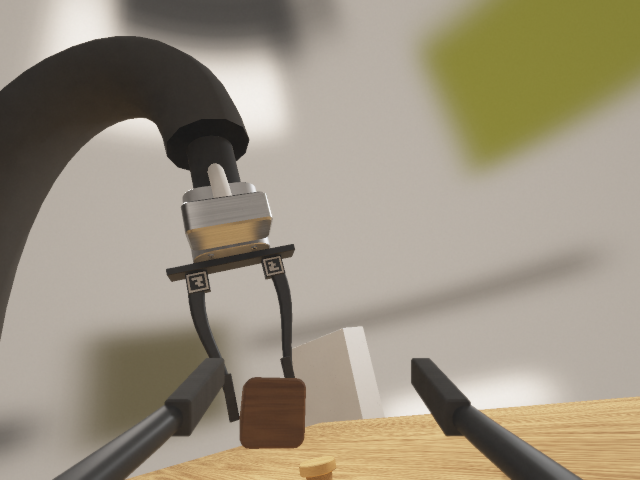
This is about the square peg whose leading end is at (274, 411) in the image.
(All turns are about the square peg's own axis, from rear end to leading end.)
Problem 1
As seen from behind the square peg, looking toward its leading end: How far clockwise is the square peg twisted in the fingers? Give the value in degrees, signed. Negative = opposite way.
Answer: -17.8
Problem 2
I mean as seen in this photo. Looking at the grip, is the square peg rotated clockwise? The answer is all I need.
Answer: yes
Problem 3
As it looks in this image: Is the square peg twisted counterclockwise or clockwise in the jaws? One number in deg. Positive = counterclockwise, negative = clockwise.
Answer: -17.8
